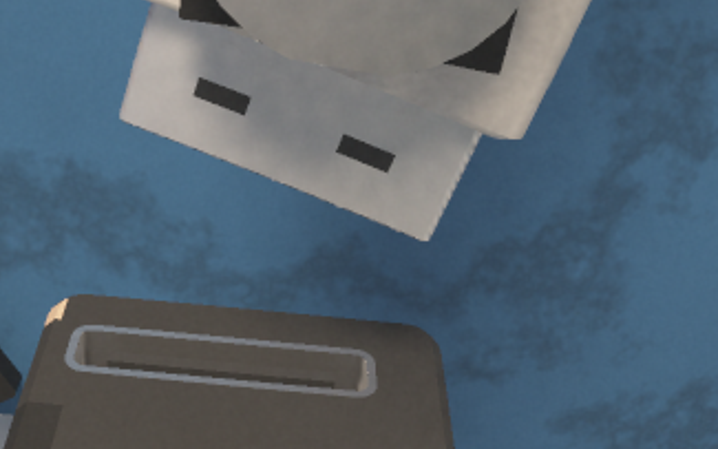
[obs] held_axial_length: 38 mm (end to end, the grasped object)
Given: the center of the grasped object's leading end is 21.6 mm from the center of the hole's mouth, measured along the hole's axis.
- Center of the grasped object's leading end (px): (277, 169)
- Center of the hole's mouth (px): (221, 360)
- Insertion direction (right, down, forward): [-0.07, 0.77, 0.63]
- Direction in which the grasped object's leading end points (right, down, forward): [-0.30, 0.74, 0.61]
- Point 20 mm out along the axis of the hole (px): (235, 181)
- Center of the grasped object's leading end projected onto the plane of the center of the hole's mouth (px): (257, 364)
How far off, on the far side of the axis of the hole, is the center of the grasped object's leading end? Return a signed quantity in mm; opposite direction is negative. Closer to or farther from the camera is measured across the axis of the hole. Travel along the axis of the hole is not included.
-0.1
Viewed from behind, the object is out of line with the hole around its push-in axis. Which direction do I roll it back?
Counterclockwise
